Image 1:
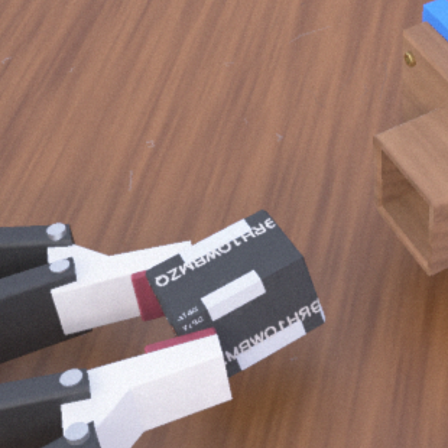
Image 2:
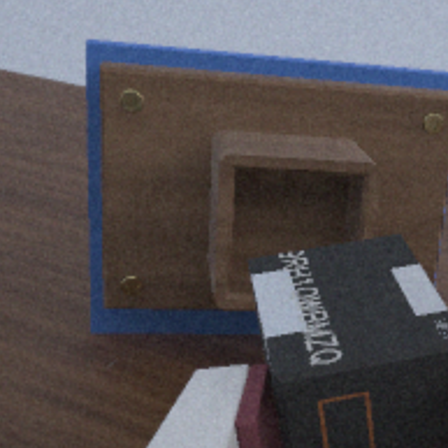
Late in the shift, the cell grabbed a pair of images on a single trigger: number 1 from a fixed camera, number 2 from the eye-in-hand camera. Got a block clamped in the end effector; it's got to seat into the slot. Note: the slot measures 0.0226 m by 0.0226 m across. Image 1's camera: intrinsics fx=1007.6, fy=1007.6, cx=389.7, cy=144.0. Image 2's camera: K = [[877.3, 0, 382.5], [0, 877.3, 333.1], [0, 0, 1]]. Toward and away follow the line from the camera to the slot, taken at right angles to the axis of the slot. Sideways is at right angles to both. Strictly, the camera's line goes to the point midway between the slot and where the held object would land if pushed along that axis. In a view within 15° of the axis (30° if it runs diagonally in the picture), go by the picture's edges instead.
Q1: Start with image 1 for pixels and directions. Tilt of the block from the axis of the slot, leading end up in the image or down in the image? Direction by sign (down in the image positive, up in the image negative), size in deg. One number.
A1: -4

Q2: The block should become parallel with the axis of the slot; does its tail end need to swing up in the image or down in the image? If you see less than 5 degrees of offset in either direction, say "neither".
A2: neither

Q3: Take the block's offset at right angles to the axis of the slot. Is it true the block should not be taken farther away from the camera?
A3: Yes

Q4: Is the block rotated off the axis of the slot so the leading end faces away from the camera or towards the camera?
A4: towards

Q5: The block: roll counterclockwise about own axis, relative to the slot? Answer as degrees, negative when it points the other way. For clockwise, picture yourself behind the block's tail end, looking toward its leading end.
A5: 12

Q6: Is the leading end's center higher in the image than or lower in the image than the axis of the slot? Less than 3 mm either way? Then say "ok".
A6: ok

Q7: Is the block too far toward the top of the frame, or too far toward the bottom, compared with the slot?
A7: Too far toward the bottom
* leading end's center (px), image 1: [295, 264]
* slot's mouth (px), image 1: [402, 206]
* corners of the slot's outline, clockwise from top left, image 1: [378, 147], [427, 205], [425, 265], [379, 207]
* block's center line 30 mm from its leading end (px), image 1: [182, 326]
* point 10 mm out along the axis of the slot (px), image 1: [367, 222]
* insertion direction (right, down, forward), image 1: [0.86, -0.37, 0.36]
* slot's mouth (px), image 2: [296, 237]
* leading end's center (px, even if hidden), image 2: [332, 311]
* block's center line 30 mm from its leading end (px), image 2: [377, 429]
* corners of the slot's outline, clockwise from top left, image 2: [235, 170], [365, 178], [352, 297], [229, 295]
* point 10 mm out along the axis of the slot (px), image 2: [305, 255]
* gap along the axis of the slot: 30.5 mm
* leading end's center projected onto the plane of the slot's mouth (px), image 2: [302, 246]
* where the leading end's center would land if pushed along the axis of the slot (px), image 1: [404, 213]

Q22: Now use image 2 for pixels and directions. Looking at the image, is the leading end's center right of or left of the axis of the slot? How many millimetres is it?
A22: right, 0.1 mm
